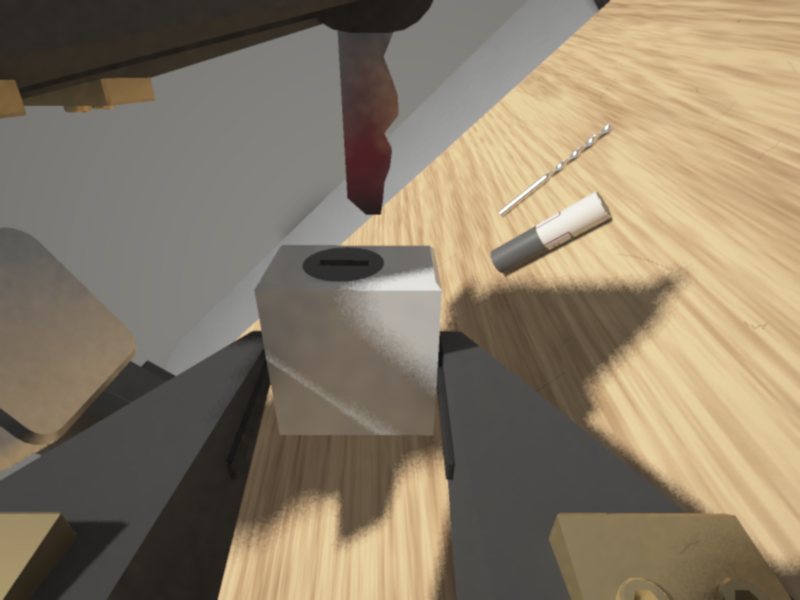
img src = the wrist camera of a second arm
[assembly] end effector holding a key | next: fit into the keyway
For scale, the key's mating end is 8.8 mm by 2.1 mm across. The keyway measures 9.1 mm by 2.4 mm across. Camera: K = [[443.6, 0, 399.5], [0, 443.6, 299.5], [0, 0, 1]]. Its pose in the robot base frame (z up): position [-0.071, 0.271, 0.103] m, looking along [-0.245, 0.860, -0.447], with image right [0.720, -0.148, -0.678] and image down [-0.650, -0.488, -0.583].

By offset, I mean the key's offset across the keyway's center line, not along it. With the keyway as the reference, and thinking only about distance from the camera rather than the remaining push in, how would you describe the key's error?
Further from the camera than the target

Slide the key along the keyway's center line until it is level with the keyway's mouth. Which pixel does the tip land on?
[374, 259]

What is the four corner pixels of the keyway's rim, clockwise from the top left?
[319, 260], [369, 260], [368, 266], [317, 265]

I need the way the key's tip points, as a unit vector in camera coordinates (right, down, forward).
[-0.01, 0.85, 0.52]

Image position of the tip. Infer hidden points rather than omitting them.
[373, 212]

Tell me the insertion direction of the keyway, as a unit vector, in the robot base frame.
[-0.69, 0.00, -0.72]

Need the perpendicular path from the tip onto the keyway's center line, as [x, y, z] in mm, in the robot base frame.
[-4.2, -1.0, 4.0]

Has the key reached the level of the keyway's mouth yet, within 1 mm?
No

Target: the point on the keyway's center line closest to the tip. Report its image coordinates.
[340, 216]

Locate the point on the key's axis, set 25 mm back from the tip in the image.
[369, 49]

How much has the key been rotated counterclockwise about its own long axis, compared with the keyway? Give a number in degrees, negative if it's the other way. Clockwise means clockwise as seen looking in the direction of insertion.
1

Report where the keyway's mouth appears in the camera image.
[343, 263]

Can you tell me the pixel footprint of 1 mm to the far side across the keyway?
2.3

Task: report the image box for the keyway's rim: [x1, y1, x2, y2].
[317, 260, 369, 266]

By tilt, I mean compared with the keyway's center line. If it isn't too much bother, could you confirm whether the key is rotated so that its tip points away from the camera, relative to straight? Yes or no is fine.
Yes
